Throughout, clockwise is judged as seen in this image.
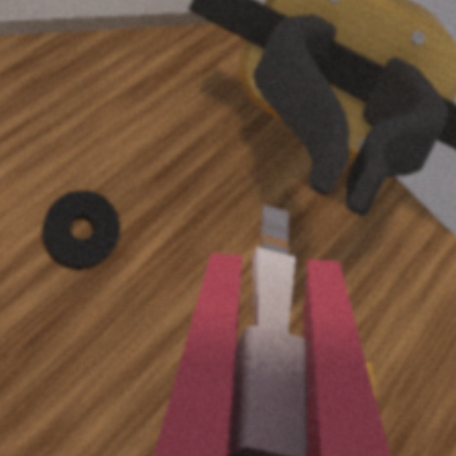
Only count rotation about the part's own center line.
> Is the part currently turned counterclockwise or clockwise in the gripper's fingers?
Clockwise
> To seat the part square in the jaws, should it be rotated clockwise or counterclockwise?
Counterclockwise
